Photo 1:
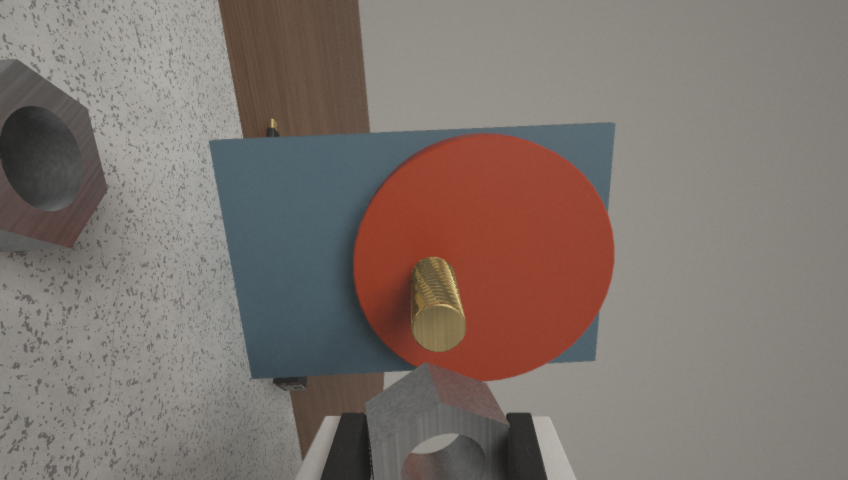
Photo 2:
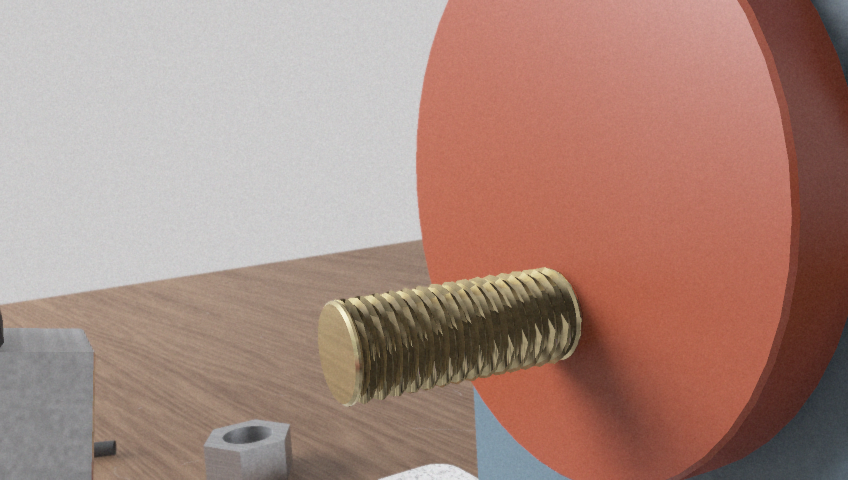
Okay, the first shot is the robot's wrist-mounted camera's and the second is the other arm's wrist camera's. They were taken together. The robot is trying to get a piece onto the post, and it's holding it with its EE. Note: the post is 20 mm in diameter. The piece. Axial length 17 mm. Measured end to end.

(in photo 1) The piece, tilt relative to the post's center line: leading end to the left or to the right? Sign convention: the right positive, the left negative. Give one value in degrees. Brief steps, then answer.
Leading end at [428, 421]
10 mm back along its center line: [436, 448]
If it were straight, that would be at [429, 449]
The difference has a component of 7.0 px to the right
At about 4.09 px/mm, that's 7.0 / 4.09 = 1.7 mm
Its back end leans asin(1.7 / 10) = 10° that way, so its leading end points to the left
So: -10
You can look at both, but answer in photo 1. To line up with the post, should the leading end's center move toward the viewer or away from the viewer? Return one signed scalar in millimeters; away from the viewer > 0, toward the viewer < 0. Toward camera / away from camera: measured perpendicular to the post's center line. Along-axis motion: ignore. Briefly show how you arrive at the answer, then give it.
Photo 1: leading end at [428, 421], post at [439, 329]
Photo 2: leading end at [81, 442], post at [335, 353]
Let g be the gap along the axis, d the offset away from photo 1's camera, and s the offset to the right in photo 1
s ≈ -5.8 mm
In photo 1 it looks 23.6 mm out along the axis: 0.49 g + 0.87 d + 0.03 s = 23.6
In photo 2 it looks 40.4 mm out along the axis: 0.94 g - 0.33 d - 0.08 s = 40.4
Solving: g = 43.5 mm, d = 2.8 mm
So: -2.8
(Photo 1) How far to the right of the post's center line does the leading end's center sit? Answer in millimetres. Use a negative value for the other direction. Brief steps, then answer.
Leading end at [428, 421], post at [439, 329]
Gap along the axis ≈ 43.5 mm
Pushed straight on, it lands at [423, 338]
Its miss has a component of 16.4 px to the left
Scale that way ≈ 2.83 px/mm
Offset = 16.4 / 2.83 = 5.8 mm
So: -5.8
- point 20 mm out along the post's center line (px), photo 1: [443, 360]
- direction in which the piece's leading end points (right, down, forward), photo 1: [-0.20, -0.29, 0.93]
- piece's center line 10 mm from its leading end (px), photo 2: [8, 446]
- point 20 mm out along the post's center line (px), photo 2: [225, 374]
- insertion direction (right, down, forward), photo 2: [0.88, -0.11, 0.45]
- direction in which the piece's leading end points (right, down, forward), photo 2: [0.88, 0.06, 0.46]
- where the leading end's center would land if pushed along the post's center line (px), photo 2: [344, 388]
